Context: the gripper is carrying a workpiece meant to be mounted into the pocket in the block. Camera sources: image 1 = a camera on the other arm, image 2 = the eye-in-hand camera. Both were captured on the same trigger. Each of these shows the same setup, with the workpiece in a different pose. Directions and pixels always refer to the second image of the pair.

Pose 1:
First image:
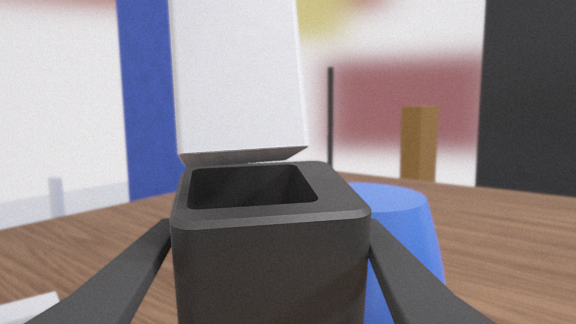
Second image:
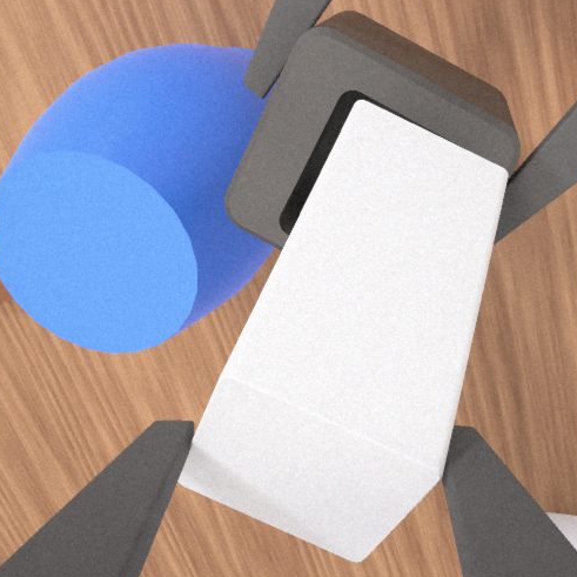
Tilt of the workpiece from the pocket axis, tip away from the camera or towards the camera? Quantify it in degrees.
22 deg towards
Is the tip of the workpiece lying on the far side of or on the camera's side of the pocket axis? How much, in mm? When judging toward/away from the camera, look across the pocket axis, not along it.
4.9 mm to the camera's side
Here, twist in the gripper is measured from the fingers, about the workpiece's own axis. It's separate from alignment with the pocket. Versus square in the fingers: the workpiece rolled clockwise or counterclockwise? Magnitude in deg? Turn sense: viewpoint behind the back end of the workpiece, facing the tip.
20 deg clockwise
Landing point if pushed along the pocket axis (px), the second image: (404, 181)
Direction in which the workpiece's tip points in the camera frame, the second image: [0.27, -0.68, 0.68]
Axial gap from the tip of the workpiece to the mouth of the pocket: 10.0 mm

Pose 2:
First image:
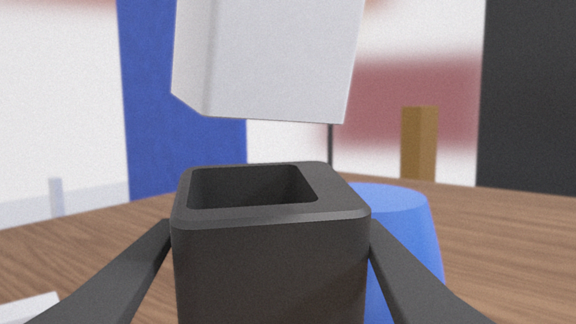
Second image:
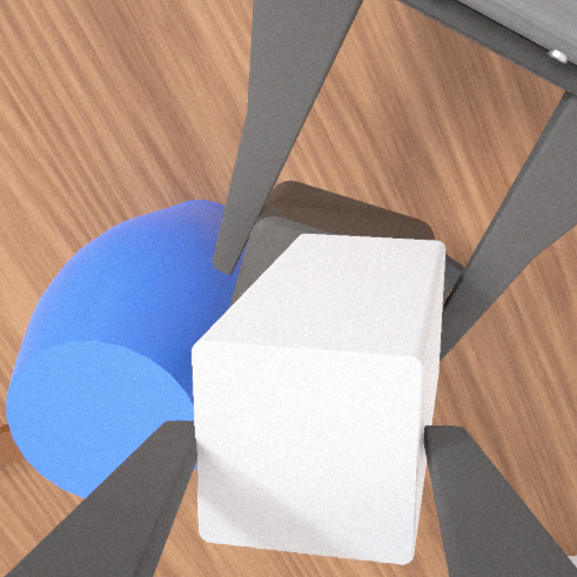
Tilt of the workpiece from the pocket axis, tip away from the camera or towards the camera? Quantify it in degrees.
2 deg away
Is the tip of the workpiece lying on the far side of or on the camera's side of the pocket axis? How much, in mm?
19.0 mm to the camera's side
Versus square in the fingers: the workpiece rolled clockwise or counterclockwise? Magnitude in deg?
0 deg
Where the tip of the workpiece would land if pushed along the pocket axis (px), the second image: (368, 273)
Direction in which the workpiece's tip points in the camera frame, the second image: [0.17, -0.29, 0.94]
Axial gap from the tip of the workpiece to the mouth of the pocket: 26.7 mm

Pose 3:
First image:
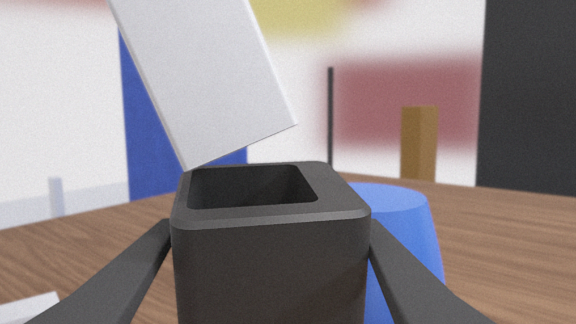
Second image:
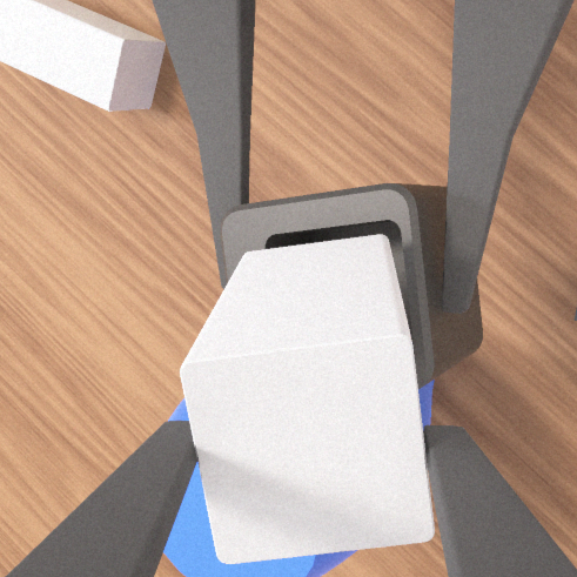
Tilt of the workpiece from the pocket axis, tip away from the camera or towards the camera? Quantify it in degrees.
19 deg away
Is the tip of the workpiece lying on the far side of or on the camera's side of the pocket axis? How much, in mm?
1.5 mm to the camera's side
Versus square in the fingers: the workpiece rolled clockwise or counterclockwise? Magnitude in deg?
9 deg counterclockwise
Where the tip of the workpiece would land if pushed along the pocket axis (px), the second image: (344, 307)
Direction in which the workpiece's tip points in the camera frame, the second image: [0.01, -0.27, 0.96]
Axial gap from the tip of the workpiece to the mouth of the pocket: 11.9 mm

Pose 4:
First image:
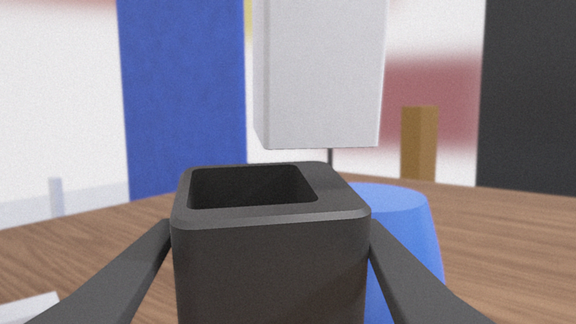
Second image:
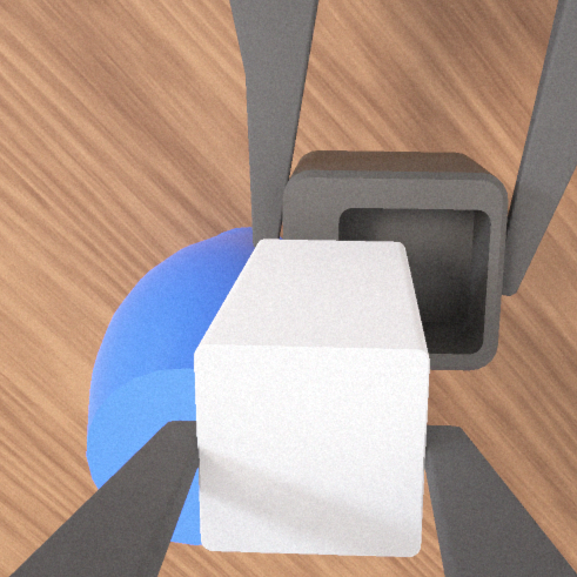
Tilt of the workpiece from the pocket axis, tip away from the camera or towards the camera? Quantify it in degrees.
0 deg
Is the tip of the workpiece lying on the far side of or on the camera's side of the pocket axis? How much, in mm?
1.2 mm to the far side
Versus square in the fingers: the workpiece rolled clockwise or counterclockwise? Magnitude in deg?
0 deg
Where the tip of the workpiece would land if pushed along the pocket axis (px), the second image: (331, 295)
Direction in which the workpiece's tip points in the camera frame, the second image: [0.03, -0.28, 0.96]
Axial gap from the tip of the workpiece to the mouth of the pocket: 13.5 mm

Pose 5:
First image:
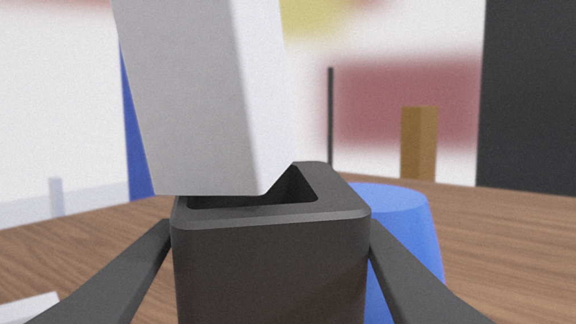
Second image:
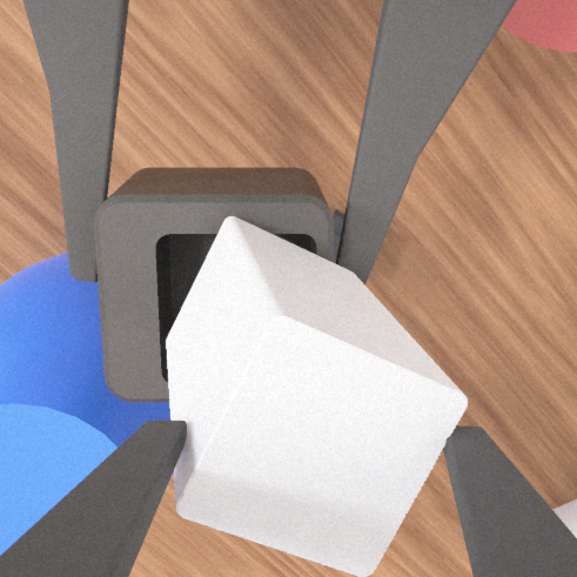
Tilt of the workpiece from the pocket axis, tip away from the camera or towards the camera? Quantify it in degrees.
0 deg
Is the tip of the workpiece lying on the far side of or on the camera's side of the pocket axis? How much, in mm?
1.7 mm to the camera's side
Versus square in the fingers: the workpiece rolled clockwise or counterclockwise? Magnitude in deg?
27 deg clockwise
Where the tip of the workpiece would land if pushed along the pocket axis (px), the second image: (262, 304)
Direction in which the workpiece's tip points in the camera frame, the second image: [-0.21, -0.29, 0.93]
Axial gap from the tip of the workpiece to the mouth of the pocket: 3.7 mm
